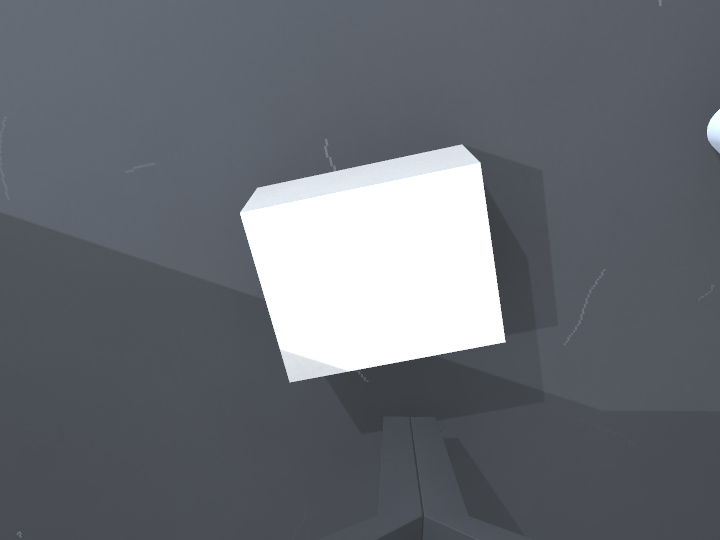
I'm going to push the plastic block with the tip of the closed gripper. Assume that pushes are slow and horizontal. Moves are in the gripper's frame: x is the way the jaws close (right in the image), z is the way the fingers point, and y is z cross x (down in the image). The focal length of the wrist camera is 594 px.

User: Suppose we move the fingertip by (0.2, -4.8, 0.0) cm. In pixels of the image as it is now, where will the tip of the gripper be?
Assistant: (430, 237)

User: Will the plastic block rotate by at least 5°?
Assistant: Yes
